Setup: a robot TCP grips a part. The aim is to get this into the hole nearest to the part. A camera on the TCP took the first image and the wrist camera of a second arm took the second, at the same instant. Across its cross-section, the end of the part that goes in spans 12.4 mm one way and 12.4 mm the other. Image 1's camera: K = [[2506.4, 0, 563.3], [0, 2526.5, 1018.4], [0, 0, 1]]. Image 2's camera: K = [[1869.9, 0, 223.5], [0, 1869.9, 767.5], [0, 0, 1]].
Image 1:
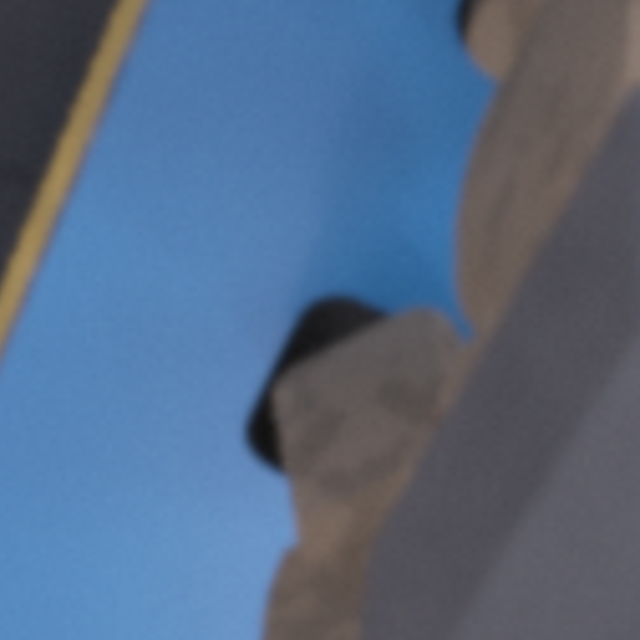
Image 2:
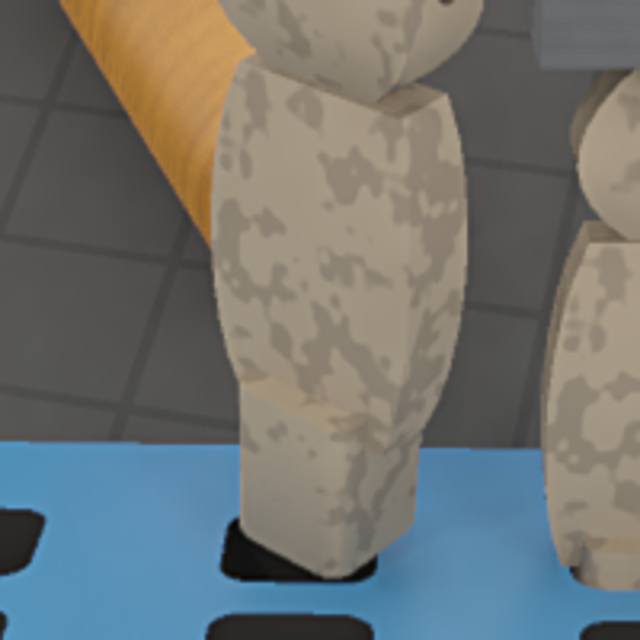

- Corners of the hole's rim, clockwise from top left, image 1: (316, 277), (516, 375), (420, 539), (228, 451)
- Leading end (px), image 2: (327, 526)
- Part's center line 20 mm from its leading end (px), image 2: (333, 331)
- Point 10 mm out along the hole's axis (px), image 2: (300, 445)
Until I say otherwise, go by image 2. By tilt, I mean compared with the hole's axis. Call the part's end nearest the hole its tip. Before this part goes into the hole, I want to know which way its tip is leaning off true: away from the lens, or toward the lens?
Away from the lens
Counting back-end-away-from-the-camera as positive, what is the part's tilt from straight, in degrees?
-11 degrees
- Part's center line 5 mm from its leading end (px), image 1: (402, 454)
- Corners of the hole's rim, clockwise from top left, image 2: (229, 511), (379, 514), (376, 585), (215, 581)
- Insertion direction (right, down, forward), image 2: [0.02, 0.83, 0.55]
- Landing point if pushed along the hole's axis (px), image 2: (327, 550)
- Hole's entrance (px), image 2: (300, 547)
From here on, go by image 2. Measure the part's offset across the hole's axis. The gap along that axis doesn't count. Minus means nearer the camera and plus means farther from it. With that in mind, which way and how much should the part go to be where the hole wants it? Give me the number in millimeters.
+0.7 mm
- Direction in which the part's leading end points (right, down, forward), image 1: [-0.16, -0.73, 0.66]
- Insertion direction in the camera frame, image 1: [0.01, -0.70, 0.72]
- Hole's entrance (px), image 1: (370, 413)
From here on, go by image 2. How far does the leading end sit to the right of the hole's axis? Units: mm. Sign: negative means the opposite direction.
2.4
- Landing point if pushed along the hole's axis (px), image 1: (395, 388)
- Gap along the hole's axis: 2.4 mm
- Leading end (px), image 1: (393, 408)
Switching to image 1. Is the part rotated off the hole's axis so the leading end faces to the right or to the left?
Left
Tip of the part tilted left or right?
Left
